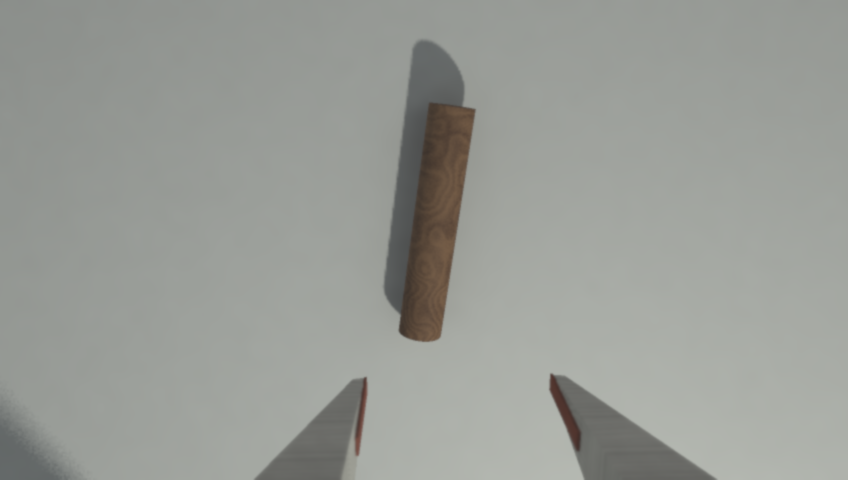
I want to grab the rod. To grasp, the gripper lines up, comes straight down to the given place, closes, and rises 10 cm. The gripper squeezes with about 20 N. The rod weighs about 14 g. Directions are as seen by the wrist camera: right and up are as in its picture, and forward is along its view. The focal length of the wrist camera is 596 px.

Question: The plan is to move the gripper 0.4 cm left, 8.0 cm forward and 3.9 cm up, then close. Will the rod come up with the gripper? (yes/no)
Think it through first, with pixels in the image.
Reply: Open fingertips: [377, 239] and [498, 237]
Their height above the table: 0.8 cm
Way in: clear.
The fingers overlap it by 1.0 cm from their tips.
Width at the pads: 1.7 cm
Once gripped, the pads press on it about 5° from head-on.
Weight: about 14 g
Center of mass: [435, 224], 0.6 cm horizontally from the middle of where it's gripped
The pads can hold that.
Answer: yes
